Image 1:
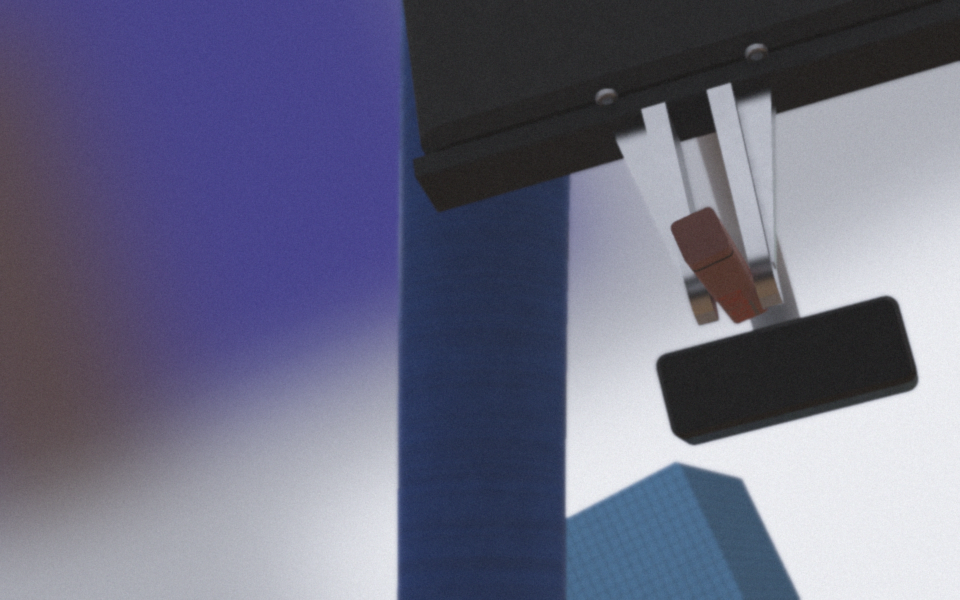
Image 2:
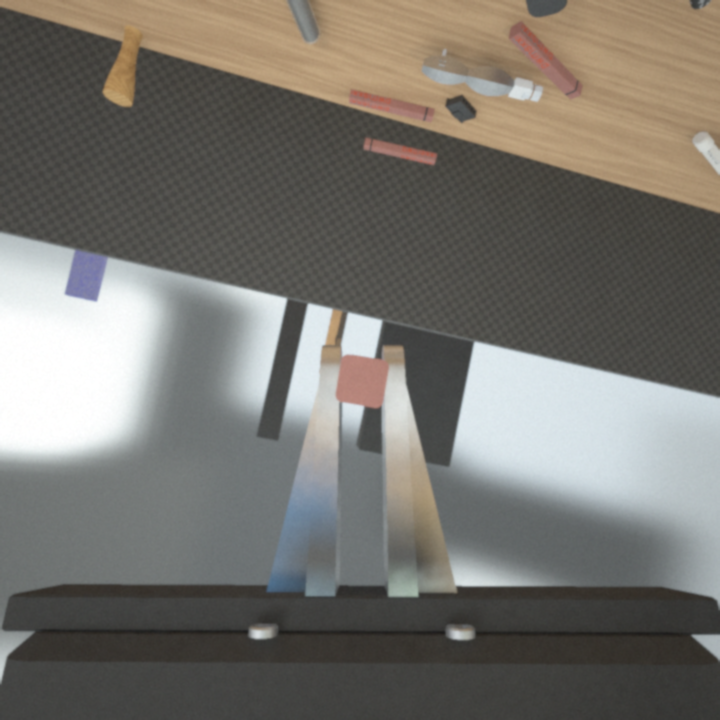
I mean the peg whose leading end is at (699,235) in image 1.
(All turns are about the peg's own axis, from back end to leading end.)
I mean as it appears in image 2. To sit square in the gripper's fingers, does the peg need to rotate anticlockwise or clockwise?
Anticlockwise
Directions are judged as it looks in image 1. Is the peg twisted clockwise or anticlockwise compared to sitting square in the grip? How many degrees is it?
10° anticlockwise
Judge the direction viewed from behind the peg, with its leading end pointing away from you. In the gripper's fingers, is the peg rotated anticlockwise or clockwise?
Clockwise
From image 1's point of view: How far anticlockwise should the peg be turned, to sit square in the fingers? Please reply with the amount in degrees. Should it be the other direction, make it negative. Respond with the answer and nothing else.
-10
